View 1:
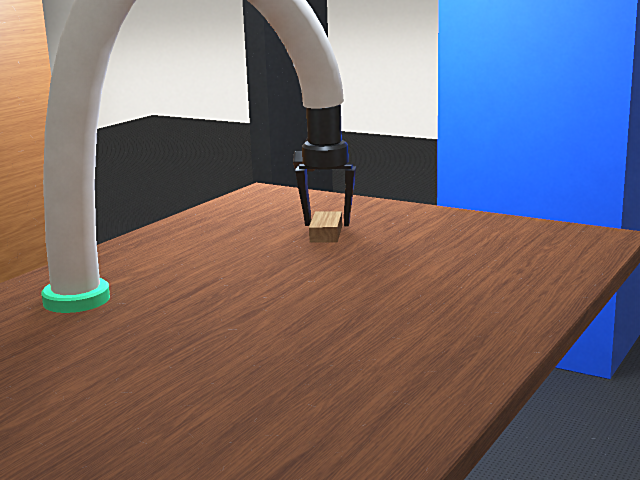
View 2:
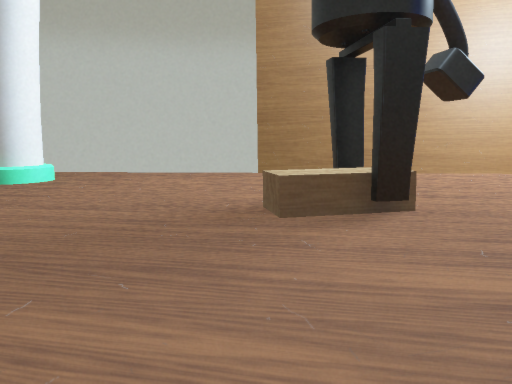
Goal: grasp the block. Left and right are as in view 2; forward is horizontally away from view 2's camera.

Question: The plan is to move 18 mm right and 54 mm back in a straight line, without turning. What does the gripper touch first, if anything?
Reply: The block
